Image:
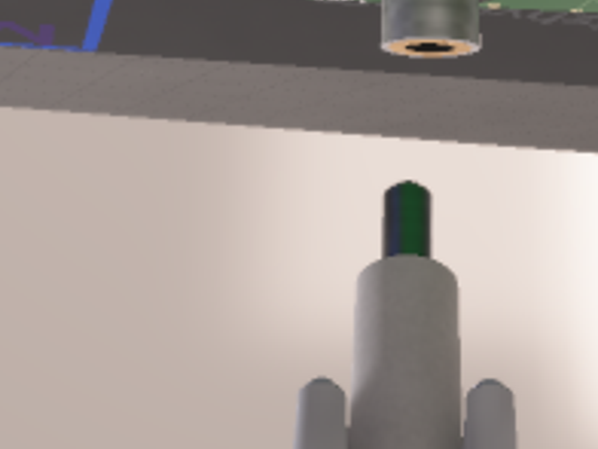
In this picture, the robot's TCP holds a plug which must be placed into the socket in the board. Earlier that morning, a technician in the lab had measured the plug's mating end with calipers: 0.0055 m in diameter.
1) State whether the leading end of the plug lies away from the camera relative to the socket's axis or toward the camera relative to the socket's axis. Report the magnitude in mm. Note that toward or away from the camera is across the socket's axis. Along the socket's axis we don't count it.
toward, 0.7 mm
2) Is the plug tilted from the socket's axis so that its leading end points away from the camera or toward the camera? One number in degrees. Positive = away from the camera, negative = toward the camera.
32
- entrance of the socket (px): (430, 47)
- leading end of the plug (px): (407, 191)
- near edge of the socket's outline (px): (430, 42)
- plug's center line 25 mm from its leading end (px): (405, 430)
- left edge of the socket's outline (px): (404, 47)
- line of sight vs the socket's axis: 79 degrees
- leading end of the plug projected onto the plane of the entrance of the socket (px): (410, 46)
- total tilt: 32 degrees
